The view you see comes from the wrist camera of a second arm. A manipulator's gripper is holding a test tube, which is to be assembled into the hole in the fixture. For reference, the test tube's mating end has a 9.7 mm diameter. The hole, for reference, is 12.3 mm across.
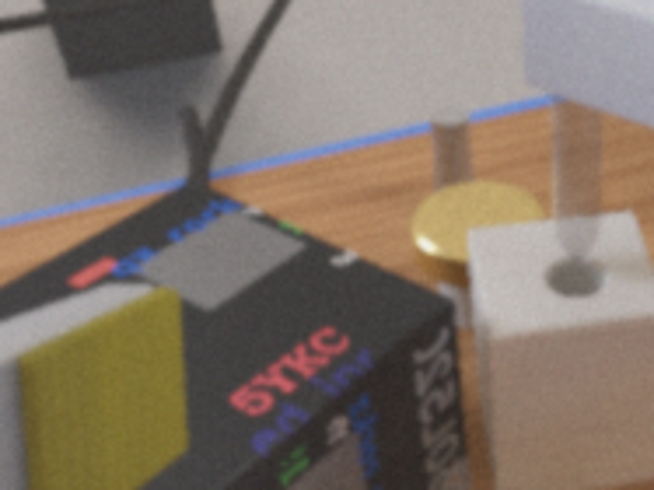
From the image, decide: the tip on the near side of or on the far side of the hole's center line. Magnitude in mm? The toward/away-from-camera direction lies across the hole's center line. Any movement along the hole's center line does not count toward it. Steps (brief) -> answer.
Tip at (576, 261), hole at (576, 276)
Gap along the axis ≈ 0.2 mm
Pushed straight in, it lands at (576, 261)
Its miss has a component of 14.5 px to the far side
Scale that way ≈ 2.94 px/mm
Offset = 14.5 / 2.94 = 4.9 mm
Final answer: Far side, 4.9 mm
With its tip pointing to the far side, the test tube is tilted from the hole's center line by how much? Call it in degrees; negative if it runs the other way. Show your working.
Tip at (576, 261)
30 mm back along its center line: (576, 143)
If it were straight, that would be at (576, 143)
The difference has a component of 0.0 px to the far side
At about 2.7 px/mm, that's 0.0 / 2.7 = 0.0 mm
Its top leans asin(0.0 / 30) = 0° that way
Final answer: 0
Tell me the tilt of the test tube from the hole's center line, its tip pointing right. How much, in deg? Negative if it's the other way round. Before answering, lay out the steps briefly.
Tip at (576, 261)
30 mm back along its center line: (576, 143)
If it were straight, that would be at (576, 143)
The difference has a component of 0.0 px left
At about 5.06 px/mm, that's 0.0 / 5.06 = 0.0 mm
Its top leans asin(0.0 / 30) = 0° that way
Final answer: 0
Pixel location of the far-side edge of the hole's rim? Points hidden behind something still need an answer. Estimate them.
(576, 258)
